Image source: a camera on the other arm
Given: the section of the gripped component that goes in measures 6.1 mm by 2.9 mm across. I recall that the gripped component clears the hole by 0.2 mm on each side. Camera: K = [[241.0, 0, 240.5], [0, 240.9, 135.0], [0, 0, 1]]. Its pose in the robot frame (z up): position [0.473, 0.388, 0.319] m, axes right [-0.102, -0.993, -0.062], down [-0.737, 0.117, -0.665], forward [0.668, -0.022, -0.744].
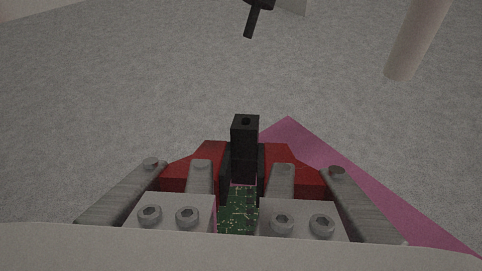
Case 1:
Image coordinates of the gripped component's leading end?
[247, 37]
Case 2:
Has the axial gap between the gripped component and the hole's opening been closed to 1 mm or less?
No
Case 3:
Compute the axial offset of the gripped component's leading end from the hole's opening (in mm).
26.0
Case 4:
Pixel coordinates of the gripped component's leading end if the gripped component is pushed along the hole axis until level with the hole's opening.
[246, 109]
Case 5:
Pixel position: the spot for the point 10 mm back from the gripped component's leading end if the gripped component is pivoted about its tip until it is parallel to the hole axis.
[247, 3]
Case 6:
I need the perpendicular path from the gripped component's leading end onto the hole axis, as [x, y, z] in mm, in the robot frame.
[-10.2, 1.2, 3.5]
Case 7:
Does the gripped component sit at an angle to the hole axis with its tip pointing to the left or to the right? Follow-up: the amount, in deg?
17° left
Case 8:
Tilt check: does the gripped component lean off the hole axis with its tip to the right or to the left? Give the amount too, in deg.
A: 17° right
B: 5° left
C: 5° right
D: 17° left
D
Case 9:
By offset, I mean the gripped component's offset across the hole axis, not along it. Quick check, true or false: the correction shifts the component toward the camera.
True
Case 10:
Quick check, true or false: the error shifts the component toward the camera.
False
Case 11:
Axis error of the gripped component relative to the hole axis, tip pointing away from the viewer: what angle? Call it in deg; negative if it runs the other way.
-11
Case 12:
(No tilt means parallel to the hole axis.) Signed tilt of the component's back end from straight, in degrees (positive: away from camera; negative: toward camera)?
+11°
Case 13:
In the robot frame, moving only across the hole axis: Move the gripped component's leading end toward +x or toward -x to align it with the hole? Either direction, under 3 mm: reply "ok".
-x
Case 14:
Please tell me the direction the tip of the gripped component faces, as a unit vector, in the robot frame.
[-0.43, 0.40, -0.81]
